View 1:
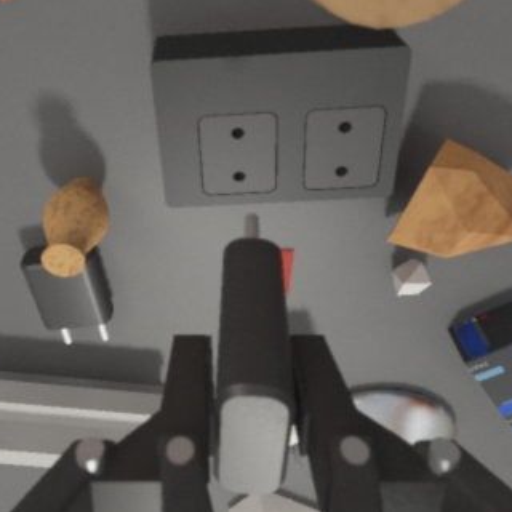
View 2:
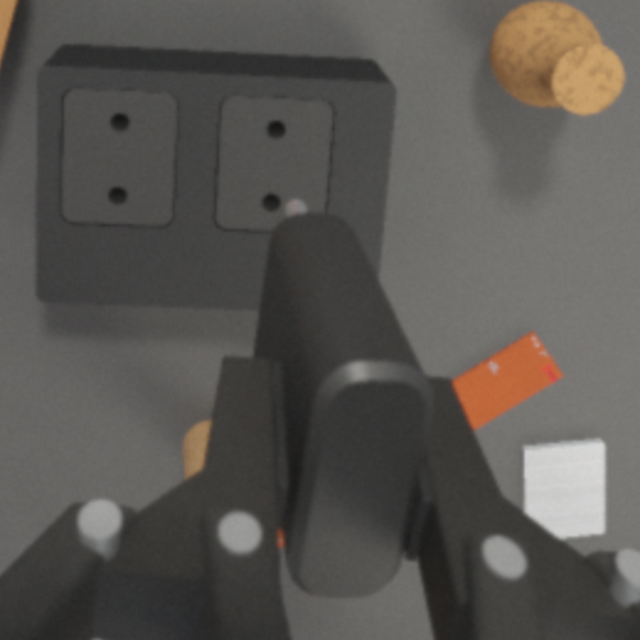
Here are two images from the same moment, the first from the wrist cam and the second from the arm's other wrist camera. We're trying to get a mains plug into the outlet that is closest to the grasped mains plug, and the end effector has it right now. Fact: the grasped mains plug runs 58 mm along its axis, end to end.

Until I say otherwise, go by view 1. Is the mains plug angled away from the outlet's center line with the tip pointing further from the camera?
yes
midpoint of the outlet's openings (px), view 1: (238, 155)
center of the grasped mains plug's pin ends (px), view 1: (249, 244)
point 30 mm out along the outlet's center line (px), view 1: (245, 207)
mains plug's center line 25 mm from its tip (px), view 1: (250, 312)
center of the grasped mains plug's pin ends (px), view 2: (287, 255)
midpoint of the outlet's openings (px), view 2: (273, 166)
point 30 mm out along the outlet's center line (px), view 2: (282, 218)
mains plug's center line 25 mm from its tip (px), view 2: (312, 332)
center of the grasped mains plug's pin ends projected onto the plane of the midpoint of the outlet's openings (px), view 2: (273, 166)
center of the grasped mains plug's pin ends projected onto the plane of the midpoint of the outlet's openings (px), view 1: (238, 155)
